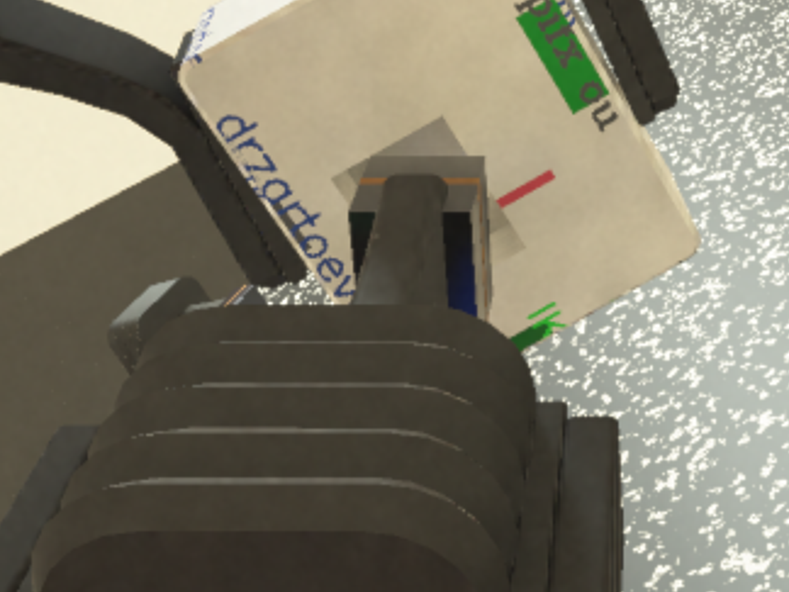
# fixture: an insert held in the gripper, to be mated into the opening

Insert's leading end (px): (434, 222)
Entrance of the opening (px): (430, 214)
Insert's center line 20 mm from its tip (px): (393, 361)
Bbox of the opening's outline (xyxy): [330, 115, 526, 308]
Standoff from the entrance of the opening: 9.4 mm
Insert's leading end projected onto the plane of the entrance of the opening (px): (430, 179)
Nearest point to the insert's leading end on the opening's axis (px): (434, 258)
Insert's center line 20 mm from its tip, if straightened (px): (443, 335)

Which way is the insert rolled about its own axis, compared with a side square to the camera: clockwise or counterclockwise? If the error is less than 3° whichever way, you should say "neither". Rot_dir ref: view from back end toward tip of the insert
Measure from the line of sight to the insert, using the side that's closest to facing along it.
Counterclockwise

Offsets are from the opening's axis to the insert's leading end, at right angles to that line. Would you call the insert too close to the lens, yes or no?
Yes

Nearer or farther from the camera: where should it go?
farther

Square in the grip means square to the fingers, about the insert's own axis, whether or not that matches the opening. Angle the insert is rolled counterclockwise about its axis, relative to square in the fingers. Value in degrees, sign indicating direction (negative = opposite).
-1

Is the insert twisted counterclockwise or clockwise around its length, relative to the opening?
Clockwise

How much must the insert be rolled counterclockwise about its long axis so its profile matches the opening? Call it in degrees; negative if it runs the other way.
27

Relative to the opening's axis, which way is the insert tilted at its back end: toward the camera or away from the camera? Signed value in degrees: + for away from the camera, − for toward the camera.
6

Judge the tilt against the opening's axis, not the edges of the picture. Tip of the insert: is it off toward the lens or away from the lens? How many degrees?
Toward the lens, 6°
